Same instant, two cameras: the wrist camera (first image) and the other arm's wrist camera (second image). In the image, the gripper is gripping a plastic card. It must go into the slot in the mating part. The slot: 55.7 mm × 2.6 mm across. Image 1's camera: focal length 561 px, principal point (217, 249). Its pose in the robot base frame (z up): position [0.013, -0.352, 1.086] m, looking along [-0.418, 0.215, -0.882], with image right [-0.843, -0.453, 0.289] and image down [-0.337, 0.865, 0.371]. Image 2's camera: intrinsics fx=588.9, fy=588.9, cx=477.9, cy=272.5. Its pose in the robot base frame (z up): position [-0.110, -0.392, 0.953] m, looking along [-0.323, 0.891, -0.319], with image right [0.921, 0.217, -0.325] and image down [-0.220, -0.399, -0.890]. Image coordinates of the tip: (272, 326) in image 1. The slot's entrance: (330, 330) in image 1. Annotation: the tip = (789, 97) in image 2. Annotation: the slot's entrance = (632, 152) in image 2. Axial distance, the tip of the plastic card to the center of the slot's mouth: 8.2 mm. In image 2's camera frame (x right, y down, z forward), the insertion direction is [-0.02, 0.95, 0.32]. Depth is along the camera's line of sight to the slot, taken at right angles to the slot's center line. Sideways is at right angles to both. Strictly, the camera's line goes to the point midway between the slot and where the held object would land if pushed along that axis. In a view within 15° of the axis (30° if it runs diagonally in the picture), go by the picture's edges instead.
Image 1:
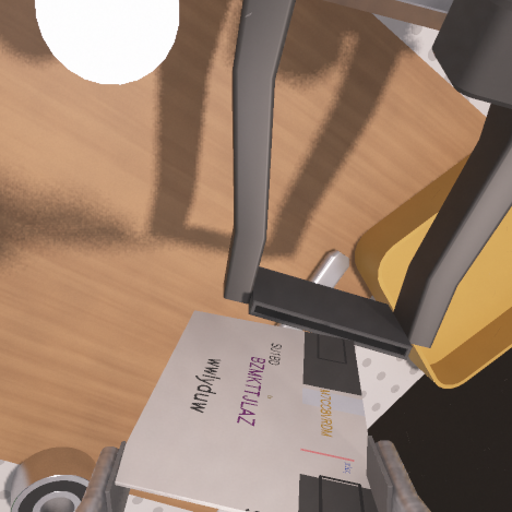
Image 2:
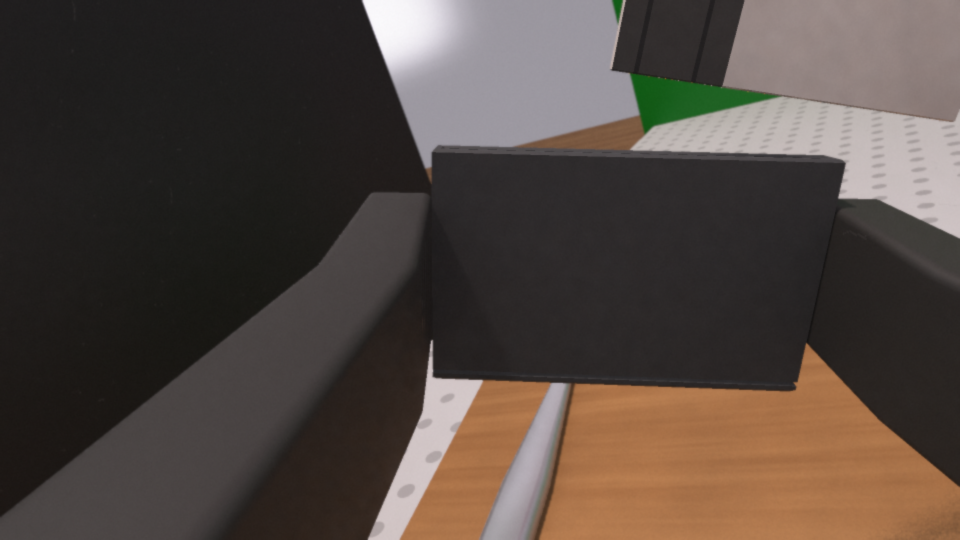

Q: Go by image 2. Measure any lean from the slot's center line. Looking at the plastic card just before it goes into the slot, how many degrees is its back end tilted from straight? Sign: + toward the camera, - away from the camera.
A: -2°

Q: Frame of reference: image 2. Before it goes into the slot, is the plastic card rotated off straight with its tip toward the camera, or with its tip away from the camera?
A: It's rotated with its tip toward the camera.

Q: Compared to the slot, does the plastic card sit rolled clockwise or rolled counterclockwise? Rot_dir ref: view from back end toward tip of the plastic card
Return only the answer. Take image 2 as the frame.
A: counterclockwise

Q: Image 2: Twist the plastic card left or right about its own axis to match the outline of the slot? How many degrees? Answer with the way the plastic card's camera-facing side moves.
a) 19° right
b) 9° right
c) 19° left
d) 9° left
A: d

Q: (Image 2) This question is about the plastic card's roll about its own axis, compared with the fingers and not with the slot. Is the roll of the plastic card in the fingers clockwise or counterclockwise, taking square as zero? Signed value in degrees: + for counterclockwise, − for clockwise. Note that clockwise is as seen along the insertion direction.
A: -10
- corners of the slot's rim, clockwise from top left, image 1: (256, 305), (407, 349), (404, 355), (254, 312)
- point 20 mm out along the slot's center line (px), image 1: (339, 359)
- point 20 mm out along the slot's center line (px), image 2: (648, 3)
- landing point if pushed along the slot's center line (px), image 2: (779, 155)
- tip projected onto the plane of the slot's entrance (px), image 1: (271, 315)
